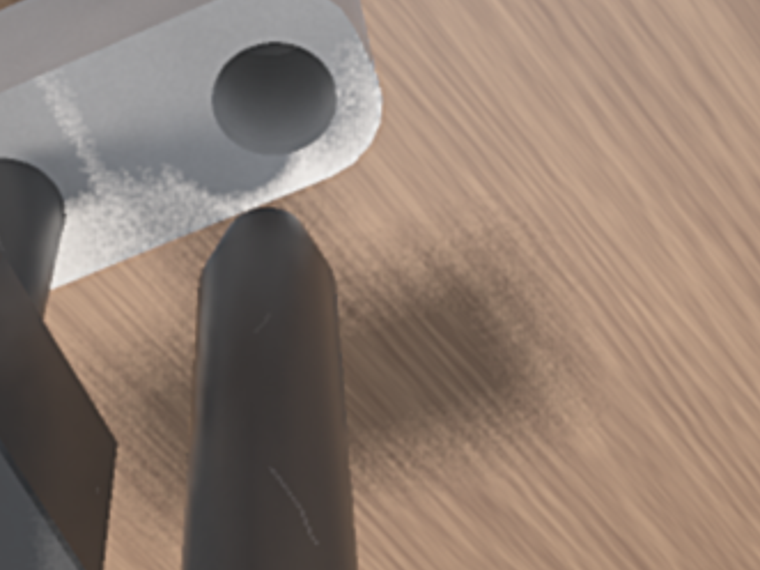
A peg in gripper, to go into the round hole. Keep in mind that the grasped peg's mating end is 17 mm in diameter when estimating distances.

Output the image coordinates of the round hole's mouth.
(274, 99)
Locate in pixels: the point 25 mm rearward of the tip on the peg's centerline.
(267, 368)
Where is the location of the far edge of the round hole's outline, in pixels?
(277, 155)
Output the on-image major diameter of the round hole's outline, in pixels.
126
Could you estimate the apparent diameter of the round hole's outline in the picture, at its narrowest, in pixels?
113
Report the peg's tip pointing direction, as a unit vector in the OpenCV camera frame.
[0.01, -0.47, 0.88]
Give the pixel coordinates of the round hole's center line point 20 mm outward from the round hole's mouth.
(278, 168)
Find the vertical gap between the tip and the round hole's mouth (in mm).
17.7
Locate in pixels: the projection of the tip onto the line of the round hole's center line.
(278, 159)
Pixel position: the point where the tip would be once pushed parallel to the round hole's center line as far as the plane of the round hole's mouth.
(263, 176)
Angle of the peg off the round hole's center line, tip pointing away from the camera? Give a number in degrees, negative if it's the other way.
-4
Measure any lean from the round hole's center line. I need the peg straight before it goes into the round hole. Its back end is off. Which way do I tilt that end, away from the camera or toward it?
Toward the camera.
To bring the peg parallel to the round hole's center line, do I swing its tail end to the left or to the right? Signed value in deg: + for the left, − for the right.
-1
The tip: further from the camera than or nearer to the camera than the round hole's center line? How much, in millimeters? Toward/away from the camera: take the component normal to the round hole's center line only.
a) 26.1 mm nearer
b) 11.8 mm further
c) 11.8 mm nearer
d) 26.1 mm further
b
